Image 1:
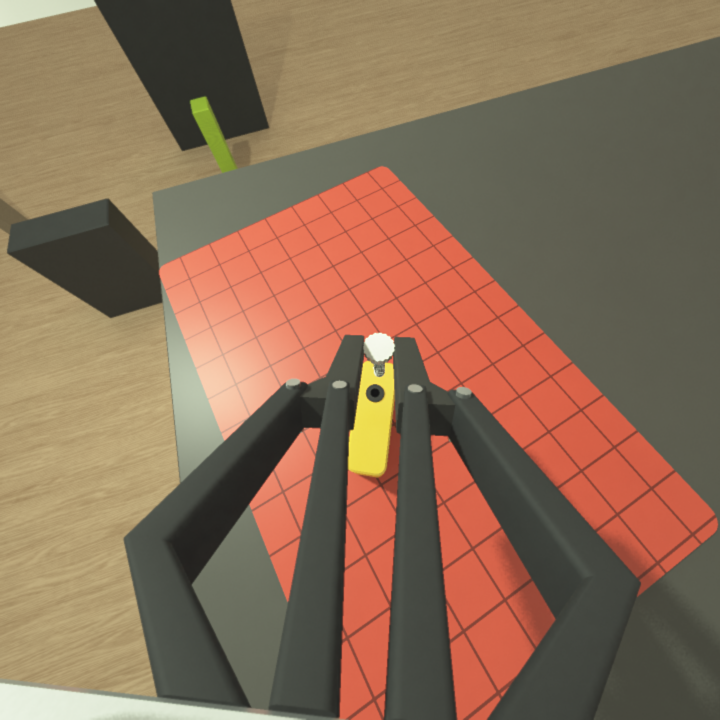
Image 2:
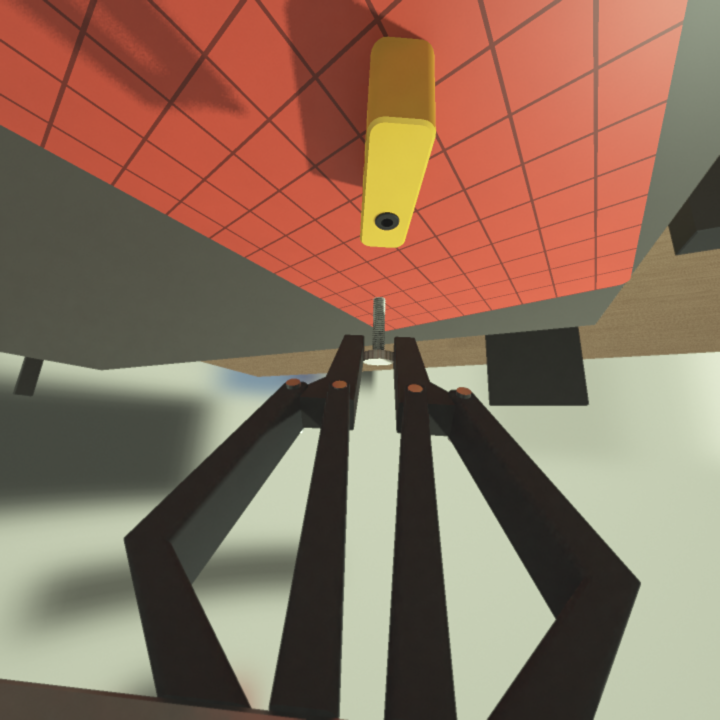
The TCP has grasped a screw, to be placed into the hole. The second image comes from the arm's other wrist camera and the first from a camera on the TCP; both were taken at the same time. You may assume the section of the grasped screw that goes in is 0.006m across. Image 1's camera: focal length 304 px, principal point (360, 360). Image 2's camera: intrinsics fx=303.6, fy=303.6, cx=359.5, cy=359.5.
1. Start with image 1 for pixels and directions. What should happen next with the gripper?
Move the screw 0.27 cm to the left and 0.13 cm further from the camera. Then slide it straight in.
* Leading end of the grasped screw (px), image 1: (379, 372)
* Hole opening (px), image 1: (375, 392)
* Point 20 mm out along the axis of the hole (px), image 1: (374, 383)
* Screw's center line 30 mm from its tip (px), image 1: (378, 347)
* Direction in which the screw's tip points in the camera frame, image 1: [0.07, 0.41, 0.91]
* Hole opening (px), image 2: (387, 222)
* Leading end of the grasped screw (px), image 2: (379, 299)
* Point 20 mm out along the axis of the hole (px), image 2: (386, 256)
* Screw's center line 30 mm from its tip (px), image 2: (378, 359)
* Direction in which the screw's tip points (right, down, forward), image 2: [0.03, -0.98, 0.22]
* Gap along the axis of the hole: 4.40 cm
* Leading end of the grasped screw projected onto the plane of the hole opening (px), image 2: (381, 221)
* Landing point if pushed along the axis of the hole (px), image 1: (379, 394)
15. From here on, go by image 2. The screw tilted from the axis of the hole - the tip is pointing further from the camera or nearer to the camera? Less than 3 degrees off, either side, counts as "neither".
neither
